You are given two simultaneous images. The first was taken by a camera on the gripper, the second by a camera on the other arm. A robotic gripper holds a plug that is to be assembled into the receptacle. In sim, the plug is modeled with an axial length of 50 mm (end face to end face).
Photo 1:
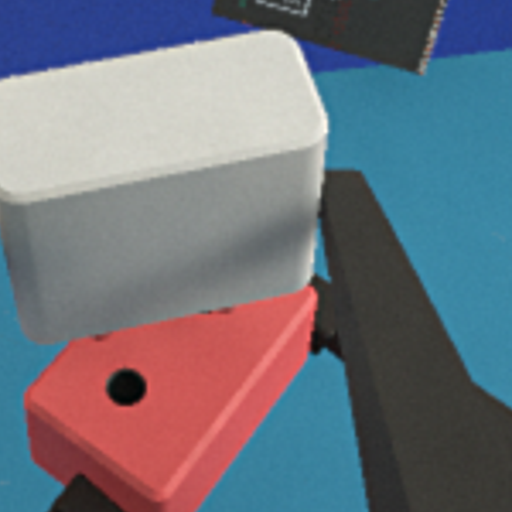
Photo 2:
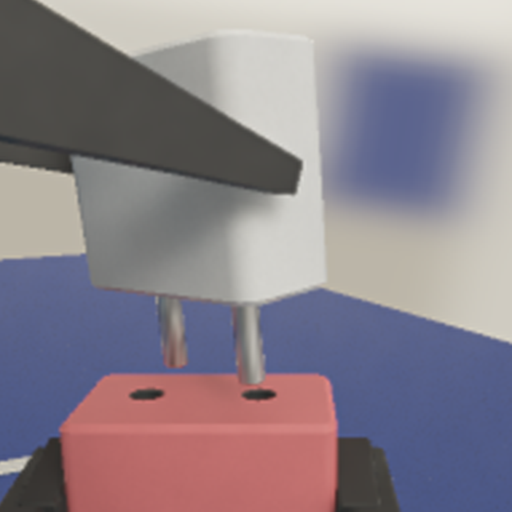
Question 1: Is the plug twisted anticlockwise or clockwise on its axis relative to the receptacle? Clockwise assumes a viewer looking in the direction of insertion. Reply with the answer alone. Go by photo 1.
clockwise
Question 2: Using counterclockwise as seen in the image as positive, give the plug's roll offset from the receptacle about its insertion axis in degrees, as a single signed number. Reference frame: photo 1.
-41
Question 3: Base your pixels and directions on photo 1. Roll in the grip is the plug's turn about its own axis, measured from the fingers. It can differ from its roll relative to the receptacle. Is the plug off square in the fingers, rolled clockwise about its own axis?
no
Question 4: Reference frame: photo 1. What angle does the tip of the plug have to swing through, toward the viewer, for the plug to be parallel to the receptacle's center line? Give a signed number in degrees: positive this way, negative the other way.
3
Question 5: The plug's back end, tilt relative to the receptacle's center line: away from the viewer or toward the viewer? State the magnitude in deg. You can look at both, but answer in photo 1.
3 deg toward
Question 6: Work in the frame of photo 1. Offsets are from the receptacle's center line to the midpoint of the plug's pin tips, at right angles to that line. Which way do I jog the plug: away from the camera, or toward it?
toward
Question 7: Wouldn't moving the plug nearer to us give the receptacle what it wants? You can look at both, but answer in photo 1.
Yes
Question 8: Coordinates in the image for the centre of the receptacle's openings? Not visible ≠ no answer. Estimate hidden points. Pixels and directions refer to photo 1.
(164, 340)
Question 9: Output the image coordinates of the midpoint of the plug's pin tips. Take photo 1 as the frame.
(162, 315)
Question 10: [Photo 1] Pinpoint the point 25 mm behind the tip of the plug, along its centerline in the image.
(156, 223)
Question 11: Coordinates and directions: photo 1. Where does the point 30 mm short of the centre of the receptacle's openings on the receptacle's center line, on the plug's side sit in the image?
(167, 219)
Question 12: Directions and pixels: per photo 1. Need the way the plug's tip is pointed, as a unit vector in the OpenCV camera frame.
[0.04, 0.70, 0.71]
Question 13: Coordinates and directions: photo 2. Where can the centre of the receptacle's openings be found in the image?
(202, 394)
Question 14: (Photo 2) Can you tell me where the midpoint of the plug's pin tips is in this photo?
(212, 373)
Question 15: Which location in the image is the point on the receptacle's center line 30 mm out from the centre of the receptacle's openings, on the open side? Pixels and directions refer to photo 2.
(195, 214)
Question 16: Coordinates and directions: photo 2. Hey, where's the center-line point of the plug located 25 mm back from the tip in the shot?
(195, 226)
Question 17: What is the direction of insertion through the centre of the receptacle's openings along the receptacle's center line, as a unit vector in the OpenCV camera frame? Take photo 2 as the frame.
[0.00, 0.96, 0.28]
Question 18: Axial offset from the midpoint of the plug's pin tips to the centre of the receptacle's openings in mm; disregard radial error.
3.2 mm
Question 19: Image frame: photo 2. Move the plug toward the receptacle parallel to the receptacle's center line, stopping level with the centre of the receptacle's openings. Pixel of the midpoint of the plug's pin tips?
(213, 391)
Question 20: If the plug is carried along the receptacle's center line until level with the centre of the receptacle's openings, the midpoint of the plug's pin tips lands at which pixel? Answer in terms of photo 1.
(161, 327)
